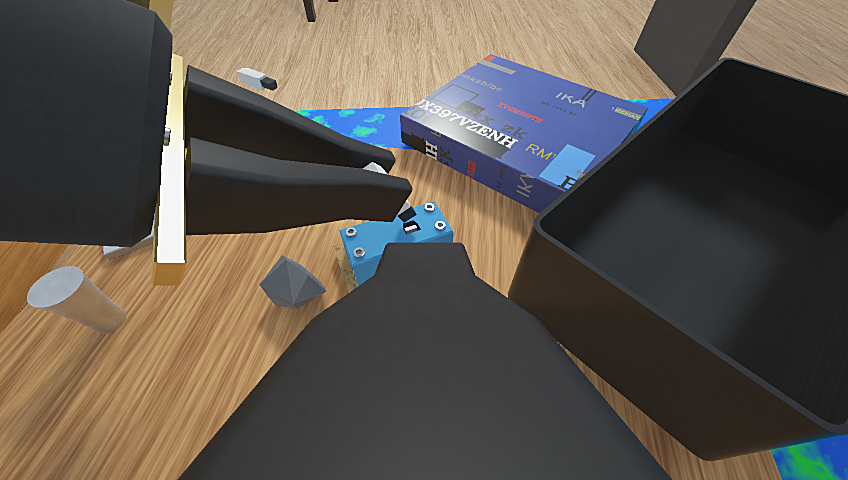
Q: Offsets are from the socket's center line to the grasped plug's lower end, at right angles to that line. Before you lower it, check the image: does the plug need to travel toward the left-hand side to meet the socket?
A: No
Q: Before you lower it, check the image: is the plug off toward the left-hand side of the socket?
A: Yes
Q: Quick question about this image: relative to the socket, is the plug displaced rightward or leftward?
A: It's displaced leftward.
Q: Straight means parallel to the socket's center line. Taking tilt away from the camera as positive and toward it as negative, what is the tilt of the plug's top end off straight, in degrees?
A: -14°
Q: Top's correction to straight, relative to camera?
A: 14° away from the camera.
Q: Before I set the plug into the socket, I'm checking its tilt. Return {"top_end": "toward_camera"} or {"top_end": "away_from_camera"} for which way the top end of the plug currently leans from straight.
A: {"top_end": "toward_camera"}
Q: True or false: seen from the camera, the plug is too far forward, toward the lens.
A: False
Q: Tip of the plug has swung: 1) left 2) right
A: 2
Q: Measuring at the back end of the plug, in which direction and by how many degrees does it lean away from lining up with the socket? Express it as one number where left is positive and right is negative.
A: +22°
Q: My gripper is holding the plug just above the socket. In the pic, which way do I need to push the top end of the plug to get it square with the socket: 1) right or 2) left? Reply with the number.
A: 1
